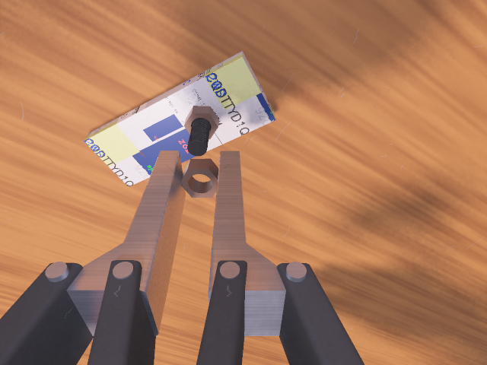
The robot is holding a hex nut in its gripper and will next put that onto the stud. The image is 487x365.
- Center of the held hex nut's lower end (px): (202, 172)
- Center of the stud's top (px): (197, 148)
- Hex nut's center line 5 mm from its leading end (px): (200, 180)
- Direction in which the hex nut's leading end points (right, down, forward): [0.03, -0.60, 0.80]
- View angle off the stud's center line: 35°
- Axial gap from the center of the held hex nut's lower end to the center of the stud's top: 12.0 mm
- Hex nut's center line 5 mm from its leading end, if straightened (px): (201, 181)
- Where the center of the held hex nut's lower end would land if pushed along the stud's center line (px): (205, 154)
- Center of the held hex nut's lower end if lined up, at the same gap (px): (193, 167)
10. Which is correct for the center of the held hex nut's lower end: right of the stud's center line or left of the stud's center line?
Right
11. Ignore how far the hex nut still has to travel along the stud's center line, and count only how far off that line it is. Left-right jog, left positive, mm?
3.5 mm
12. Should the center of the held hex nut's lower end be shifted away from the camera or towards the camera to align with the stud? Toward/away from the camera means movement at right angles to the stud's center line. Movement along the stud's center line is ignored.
Towards
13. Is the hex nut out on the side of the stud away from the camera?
Yes
